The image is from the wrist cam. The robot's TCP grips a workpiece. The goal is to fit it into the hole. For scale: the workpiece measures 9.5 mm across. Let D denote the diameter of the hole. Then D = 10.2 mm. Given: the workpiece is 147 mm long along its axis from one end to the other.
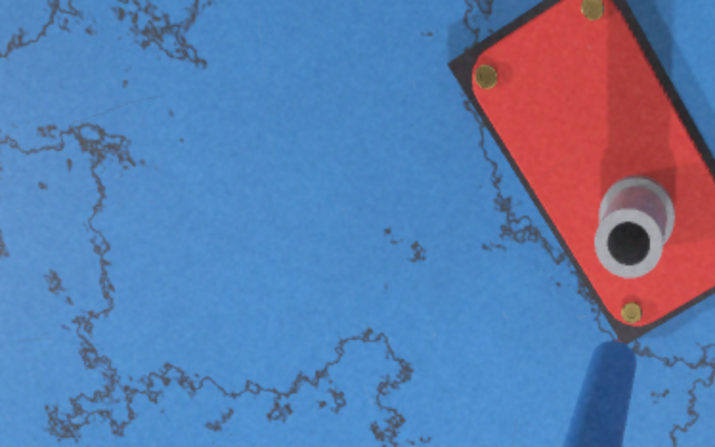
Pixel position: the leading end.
(619, 340)

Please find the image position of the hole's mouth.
(628, 243)

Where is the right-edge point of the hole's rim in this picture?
(650, 243)

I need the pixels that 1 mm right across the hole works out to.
4.2

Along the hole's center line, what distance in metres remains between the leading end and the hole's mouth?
Unclear from nearly end-on: about 0.0020 to 0.0330 m. A side view would settle it.

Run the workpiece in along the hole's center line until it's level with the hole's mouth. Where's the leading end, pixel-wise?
(626, 311)

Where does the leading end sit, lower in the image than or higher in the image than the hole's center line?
Lower

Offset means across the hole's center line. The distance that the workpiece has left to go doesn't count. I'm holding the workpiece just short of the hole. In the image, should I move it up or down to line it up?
up
